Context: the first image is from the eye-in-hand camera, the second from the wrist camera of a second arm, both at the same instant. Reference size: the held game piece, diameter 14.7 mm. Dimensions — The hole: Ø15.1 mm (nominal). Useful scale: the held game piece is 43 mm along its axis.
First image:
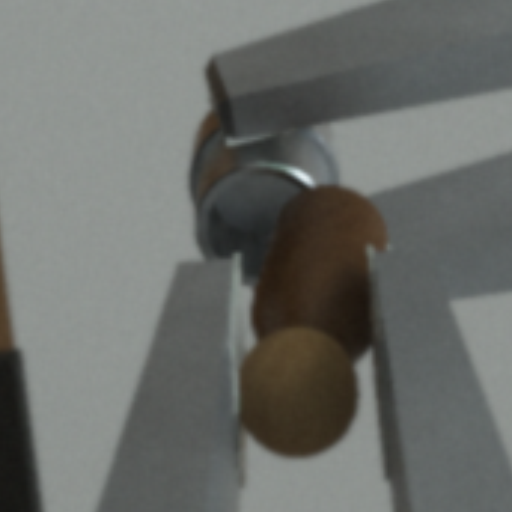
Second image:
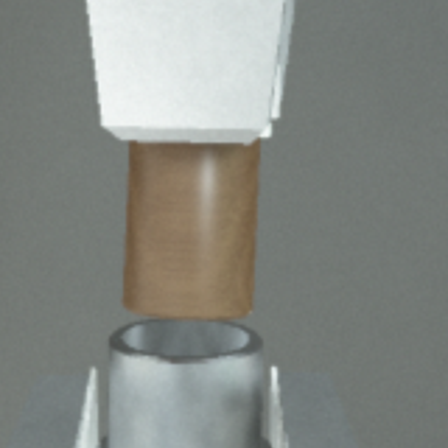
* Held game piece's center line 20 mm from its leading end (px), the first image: (314, 313)
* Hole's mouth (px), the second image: (185, 337)
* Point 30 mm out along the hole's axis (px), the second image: (188, 85)
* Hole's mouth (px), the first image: (263, 227)

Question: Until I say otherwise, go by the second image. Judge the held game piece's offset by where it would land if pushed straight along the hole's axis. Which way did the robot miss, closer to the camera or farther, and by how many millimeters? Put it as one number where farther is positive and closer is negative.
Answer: -9.0 mm

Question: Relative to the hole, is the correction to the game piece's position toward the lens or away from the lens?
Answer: Away from the lens
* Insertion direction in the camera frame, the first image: [0.01, -0.27, 0.96]
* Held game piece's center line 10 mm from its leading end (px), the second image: (191, 222)
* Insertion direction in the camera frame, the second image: [-0.01, 0.99, 0.11]
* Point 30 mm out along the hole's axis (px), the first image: (260, 350)
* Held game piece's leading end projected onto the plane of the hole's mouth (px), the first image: (329, 215)
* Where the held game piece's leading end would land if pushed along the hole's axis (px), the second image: (187, 360)

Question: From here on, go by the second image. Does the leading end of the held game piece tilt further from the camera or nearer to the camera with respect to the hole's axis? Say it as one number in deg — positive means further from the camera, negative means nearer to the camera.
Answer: -7
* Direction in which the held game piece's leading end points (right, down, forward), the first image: [0.14, -0.26, 0.96]
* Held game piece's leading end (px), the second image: (187, 311)
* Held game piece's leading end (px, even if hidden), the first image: (331, 235)

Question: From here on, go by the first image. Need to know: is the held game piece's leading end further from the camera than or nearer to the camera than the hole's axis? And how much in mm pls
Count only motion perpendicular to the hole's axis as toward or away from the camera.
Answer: 1.6 mm nearer
